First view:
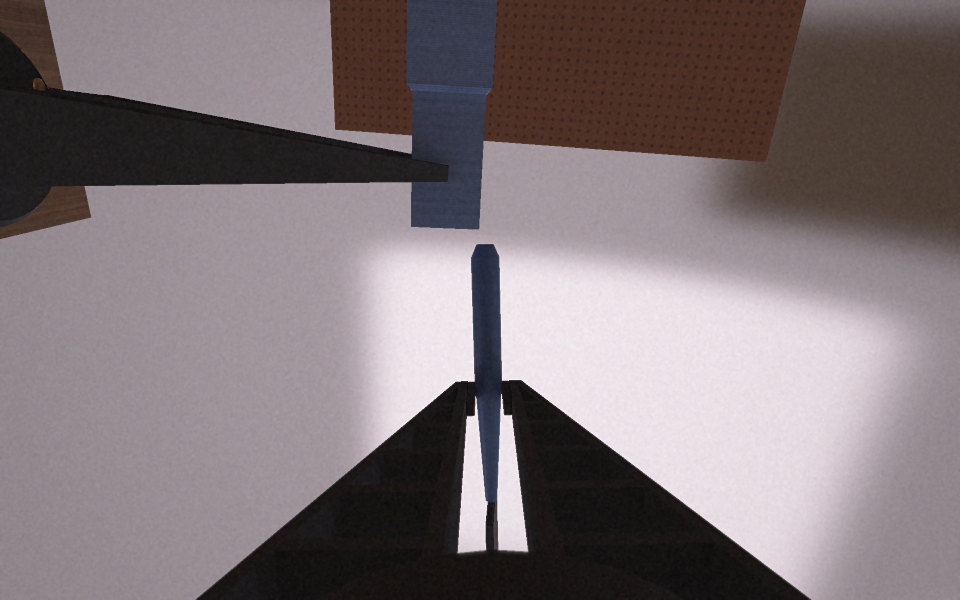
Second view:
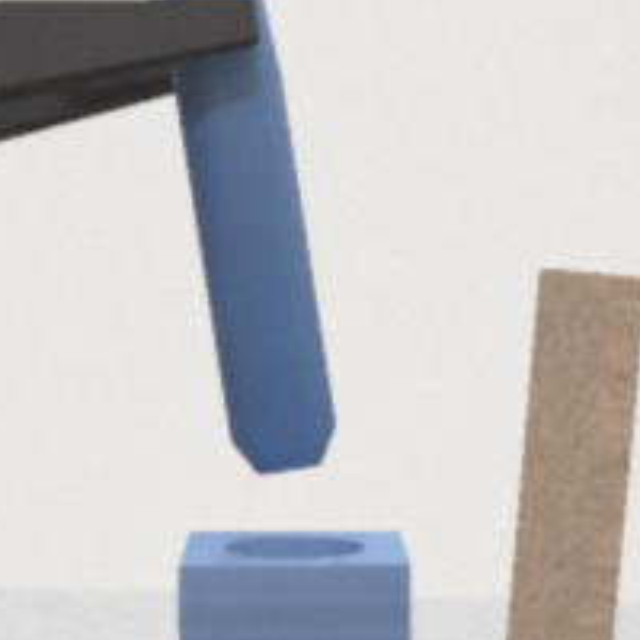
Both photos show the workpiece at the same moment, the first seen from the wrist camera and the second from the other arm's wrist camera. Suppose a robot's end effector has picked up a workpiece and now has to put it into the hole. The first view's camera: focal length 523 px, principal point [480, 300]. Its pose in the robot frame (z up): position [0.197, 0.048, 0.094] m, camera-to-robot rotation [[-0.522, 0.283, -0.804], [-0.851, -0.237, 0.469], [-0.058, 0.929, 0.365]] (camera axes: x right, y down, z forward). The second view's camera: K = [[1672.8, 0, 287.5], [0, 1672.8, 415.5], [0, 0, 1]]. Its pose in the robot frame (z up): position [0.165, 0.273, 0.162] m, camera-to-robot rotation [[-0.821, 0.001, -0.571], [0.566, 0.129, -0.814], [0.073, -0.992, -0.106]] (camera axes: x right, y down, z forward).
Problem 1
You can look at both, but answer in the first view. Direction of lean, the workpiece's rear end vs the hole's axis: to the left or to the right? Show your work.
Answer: Leading end at [484, 244]
50 mm back along its center line: [488, 399]
If it were straight, that would be at [477, 390]
The difference has a component of 11.3 px to the right
At about 3.03 px/mm, that's 11.3 / 3.03 = 3.7 mm
Its rear end leans asin(3.7 / 50) = 4° that way, so its leading end points to the left
So: right

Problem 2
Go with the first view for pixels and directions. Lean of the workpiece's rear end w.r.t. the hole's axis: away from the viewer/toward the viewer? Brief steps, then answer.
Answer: Leading end at [484, 244]
50 mm back along its center line: [488, 399]
If it were straight, that would be at [477, 390]
The difference has a component of 10.5 px toward the viewer
At about 1.42 px/mm, that's 10.5 / 1.42 = 7.4 mm
Its rear end leans asin(7.4 / 50) = 9° that way, so its leading end points away from the viewer
So: toward

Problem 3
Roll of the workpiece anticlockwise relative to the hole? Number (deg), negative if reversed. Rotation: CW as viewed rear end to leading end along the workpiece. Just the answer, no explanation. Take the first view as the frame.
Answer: 7
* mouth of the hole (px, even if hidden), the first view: [445, 222]
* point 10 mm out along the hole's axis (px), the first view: [444, 254]
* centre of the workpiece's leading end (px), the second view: [289, 470]
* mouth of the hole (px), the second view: [294, 547]
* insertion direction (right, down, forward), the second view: [0.01, 0.99, 0.10]
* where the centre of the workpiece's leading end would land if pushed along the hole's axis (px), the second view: [289, 526]
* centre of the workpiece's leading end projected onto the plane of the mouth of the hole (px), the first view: [486, 224]

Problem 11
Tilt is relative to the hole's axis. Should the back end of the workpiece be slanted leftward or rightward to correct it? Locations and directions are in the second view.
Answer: It should be slanted rightward.
